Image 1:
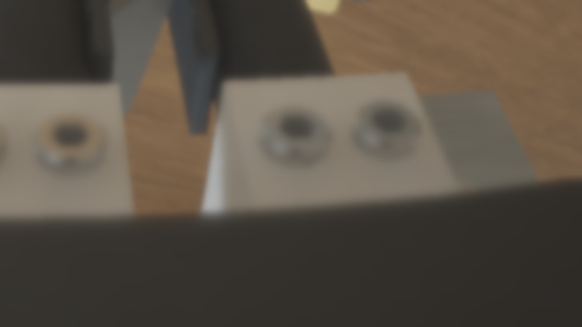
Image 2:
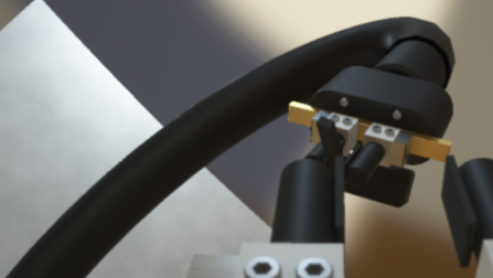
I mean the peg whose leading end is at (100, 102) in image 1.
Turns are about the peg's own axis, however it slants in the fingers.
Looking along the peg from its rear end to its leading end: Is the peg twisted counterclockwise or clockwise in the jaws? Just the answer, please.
Counterclockwise

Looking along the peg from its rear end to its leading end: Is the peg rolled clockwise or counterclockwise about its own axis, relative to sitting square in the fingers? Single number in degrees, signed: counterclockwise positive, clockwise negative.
+10.2

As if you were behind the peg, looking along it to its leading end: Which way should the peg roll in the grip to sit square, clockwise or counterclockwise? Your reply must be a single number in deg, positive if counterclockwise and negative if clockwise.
-10.2

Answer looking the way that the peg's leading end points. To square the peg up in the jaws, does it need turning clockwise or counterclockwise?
Clockwise
